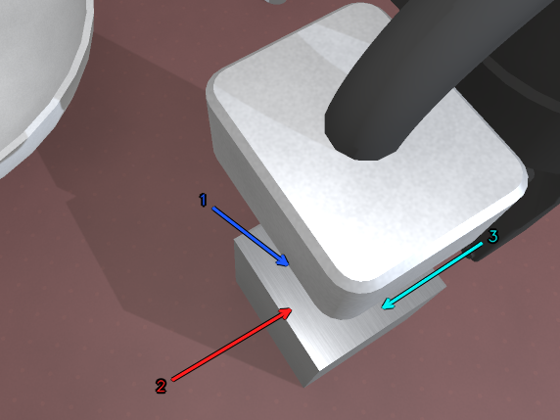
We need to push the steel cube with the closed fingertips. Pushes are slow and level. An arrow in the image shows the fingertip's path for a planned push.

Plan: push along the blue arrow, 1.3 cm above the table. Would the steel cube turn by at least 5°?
No.
